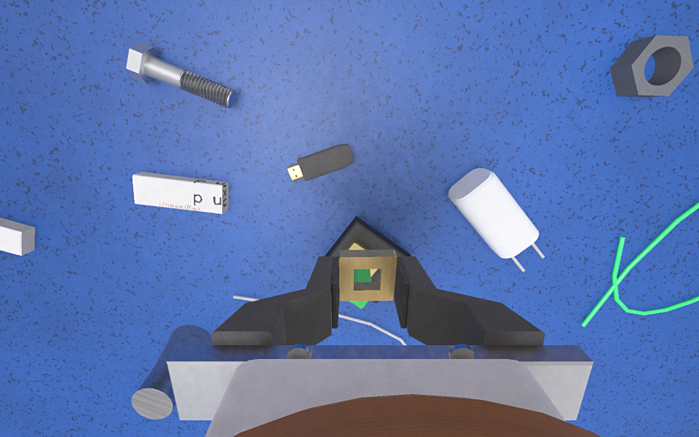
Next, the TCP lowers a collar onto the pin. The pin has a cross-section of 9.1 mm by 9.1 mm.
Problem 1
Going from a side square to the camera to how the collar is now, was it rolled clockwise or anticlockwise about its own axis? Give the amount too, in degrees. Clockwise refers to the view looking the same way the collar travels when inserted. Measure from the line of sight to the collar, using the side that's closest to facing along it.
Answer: 6° clockwise
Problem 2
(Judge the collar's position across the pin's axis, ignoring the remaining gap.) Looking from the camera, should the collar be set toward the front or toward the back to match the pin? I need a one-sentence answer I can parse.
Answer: It should be set toward the back.
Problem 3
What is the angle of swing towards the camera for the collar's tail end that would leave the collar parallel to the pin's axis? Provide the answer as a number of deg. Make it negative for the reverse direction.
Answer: 10
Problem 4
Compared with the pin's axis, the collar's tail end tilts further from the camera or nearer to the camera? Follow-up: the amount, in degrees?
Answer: 10° further
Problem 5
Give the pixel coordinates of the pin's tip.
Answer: (359, 298)
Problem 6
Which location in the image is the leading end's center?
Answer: (366, 271)
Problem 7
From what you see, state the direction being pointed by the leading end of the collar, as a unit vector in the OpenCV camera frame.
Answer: [-0.02, -0.48, 0.88]
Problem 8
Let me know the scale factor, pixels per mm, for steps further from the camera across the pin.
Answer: 1.9
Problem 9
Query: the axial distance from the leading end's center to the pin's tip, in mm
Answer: 21.6
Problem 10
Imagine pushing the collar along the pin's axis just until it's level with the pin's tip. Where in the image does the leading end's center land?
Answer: (364, 248)
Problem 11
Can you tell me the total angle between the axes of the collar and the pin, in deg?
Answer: 10
